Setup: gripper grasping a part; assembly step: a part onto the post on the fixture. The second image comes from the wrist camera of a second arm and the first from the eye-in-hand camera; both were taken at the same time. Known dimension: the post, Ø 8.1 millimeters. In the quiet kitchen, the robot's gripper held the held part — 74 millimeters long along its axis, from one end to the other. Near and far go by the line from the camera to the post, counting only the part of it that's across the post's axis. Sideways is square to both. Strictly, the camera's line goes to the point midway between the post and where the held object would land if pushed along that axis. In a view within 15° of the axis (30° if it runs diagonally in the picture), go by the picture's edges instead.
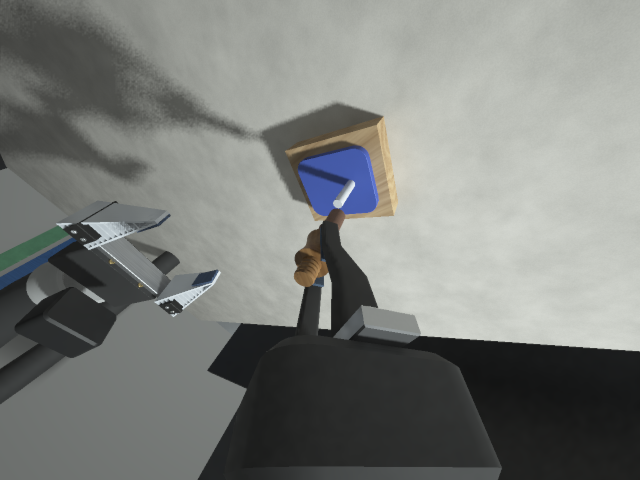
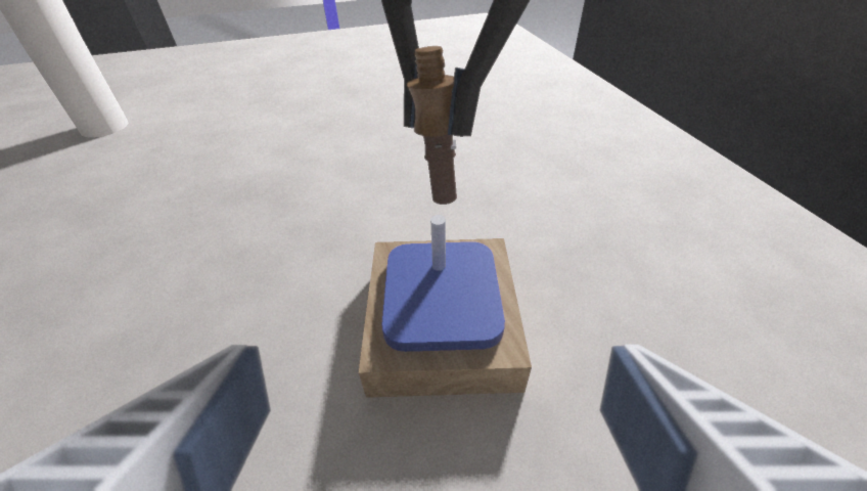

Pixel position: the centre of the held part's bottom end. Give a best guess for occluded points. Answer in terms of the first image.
(337, 215)

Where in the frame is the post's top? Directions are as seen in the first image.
(337, 204)

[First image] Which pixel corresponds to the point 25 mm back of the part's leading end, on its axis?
(328, 232)

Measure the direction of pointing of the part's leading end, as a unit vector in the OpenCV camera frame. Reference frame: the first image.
[0.32, -0.56, 0.76]

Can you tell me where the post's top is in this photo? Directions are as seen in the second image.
(438, 219)

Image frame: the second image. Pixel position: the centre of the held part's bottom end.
(444, 198)

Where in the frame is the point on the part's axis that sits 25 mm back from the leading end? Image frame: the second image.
(440, 154)

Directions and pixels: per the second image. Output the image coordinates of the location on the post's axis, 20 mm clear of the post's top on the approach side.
(437, 189)

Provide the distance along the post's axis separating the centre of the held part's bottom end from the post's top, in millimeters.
12

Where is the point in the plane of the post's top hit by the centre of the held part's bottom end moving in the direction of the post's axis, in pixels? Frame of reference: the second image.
(444, 215)

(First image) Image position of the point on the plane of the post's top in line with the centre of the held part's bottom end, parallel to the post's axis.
(342, 207)

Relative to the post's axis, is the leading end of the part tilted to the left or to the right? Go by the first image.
left

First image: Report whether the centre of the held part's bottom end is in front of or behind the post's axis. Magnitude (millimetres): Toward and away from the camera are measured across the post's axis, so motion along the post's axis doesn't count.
0 mm

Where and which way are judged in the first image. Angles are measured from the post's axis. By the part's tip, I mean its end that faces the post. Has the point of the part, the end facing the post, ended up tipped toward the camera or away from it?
Away from it

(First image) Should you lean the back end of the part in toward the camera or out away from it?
away

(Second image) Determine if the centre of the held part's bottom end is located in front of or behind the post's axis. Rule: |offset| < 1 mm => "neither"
behind

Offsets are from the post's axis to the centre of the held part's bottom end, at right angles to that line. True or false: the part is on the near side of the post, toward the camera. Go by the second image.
False
